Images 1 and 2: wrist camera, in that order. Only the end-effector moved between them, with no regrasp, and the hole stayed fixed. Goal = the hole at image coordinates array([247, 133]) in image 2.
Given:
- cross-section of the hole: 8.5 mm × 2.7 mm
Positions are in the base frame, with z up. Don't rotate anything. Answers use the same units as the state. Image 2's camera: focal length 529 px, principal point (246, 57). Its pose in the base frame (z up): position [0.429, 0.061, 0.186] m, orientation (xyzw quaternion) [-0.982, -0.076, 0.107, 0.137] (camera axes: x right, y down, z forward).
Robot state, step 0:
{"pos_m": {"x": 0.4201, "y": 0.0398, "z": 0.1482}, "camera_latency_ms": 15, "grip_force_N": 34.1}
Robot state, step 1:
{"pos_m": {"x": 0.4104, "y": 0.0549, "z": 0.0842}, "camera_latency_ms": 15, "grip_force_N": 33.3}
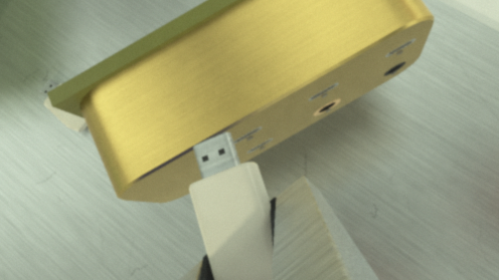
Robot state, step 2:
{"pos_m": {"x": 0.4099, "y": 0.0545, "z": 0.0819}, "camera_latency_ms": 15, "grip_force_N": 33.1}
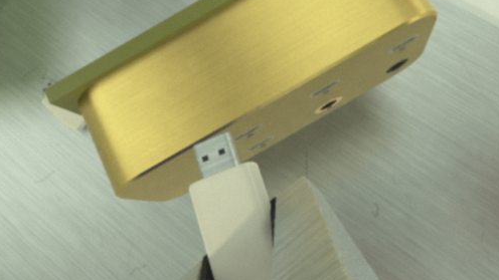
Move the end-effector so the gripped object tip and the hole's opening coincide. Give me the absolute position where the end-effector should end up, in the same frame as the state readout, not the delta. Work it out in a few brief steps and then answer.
Now at {"x": 0.4099, "y": 0.0545, "z": 0.0819}
Move by {"x": -0.0027, "y": 0.0074, "z": -0.0436}
x: 0.4099 - 0.0027 = 0.4072
y: 0.0545 + 0.0074 = 0.0619
z: 0.0819 - 0.0436 = 0.0383
So: {"x": 0.4072, "y": 0.0619, "z": 0.0383}
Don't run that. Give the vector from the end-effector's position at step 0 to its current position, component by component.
{"x": -0.0102, "y": 0.0147, "z": -0.0663}
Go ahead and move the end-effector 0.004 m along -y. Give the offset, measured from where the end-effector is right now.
{"x": 0.0000, "y": -0.0040, "z": 0.0000}
